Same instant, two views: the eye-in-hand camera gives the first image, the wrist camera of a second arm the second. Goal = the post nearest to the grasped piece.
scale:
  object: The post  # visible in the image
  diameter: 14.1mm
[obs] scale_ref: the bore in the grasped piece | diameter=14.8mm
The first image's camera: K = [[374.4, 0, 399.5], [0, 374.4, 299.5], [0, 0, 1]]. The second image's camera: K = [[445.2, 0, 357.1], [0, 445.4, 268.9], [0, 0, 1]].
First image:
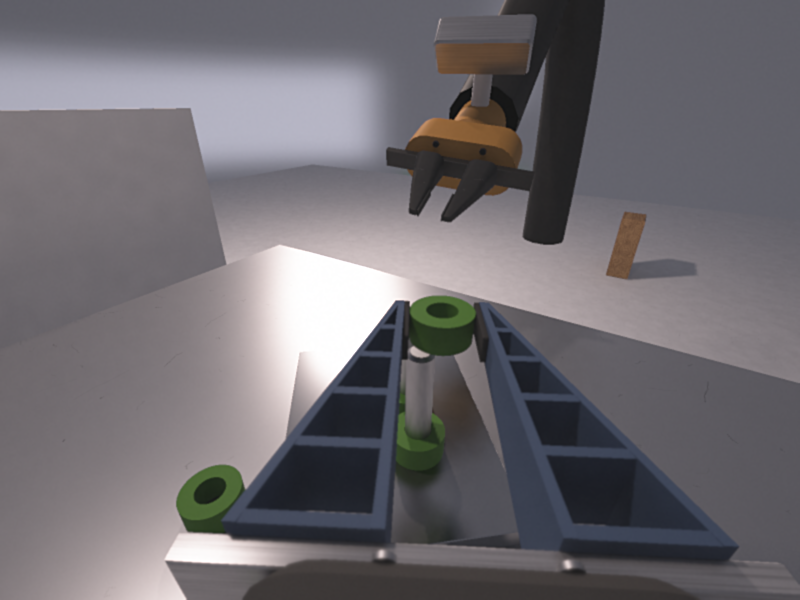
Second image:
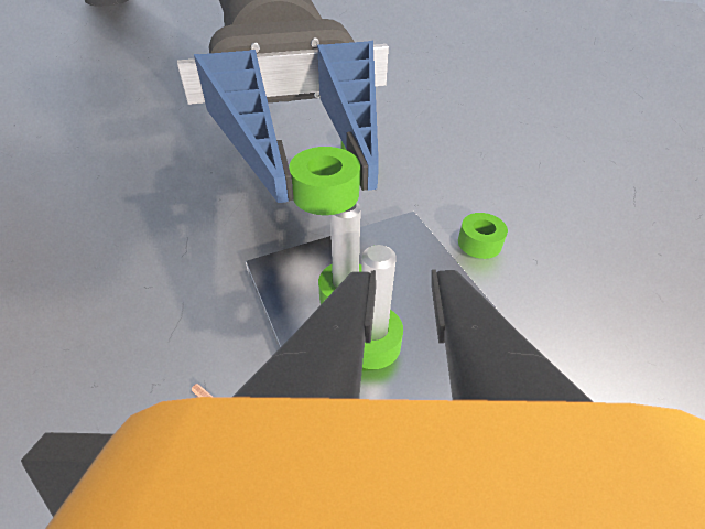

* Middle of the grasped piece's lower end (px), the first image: (440, 337)
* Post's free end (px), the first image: (420, 350)
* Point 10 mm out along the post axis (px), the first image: (421, 333)
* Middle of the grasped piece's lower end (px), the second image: (325, 194)
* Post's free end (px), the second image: (345, 205)
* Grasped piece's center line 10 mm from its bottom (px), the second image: (325, 175)
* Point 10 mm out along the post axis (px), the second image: (345, 187)
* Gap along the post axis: 7.8 mm
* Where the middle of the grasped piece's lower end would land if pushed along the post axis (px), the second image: (326, 208)
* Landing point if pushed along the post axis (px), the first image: (439, 351)
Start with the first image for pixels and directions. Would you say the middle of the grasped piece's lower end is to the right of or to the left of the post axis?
Right
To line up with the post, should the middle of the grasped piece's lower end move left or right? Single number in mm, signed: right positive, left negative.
-9.0
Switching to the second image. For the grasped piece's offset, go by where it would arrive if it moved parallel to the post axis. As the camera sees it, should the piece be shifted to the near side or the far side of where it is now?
the far side
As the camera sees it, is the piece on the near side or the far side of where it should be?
the near side
